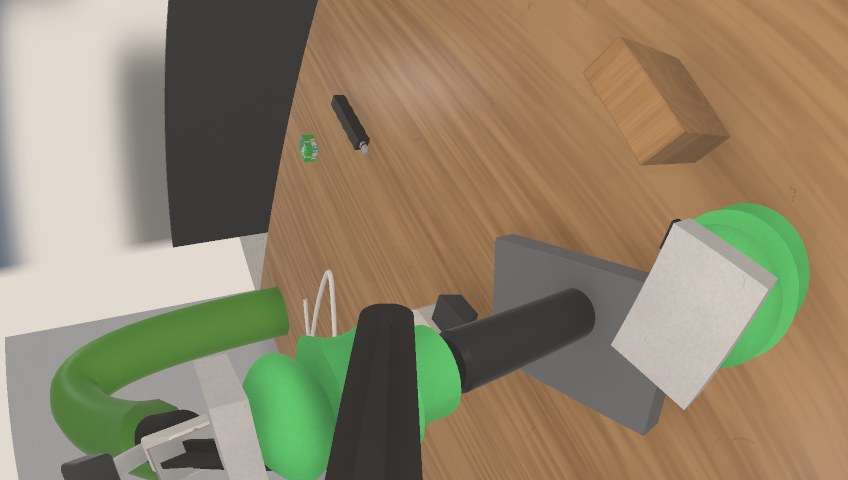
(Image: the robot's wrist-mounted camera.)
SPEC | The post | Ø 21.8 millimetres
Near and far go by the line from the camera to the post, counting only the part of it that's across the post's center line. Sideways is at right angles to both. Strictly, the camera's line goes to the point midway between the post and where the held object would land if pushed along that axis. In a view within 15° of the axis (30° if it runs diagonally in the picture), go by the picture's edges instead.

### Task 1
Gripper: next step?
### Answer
It's lined up and straight, so push it straight on.
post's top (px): (449, 364)
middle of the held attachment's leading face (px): (431, 370)
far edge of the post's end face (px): (436, 368)
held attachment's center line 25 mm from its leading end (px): (361, 394)
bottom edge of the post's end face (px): (458, 389)
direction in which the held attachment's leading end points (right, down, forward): [0.82, -0.15, 0.55]
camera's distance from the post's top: 15.0 cm
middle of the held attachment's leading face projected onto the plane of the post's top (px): (448, 364)
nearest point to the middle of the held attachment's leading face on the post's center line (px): (432, 370)
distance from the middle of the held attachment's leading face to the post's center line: 0 mm
